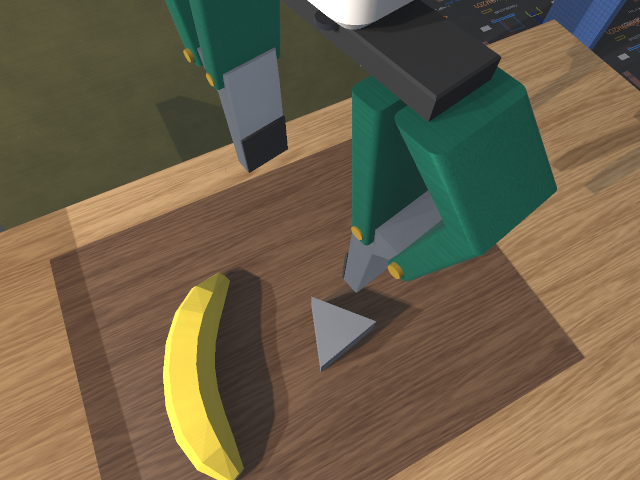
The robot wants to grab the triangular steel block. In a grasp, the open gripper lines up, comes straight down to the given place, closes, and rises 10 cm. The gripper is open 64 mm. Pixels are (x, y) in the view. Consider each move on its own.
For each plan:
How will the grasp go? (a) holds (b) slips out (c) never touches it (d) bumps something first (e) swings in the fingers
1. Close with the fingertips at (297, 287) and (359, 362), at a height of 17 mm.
a
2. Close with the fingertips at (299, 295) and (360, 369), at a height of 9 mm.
a
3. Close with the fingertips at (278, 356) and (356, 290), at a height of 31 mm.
c
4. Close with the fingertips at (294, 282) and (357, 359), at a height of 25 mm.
c
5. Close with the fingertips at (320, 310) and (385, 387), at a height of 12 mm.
d
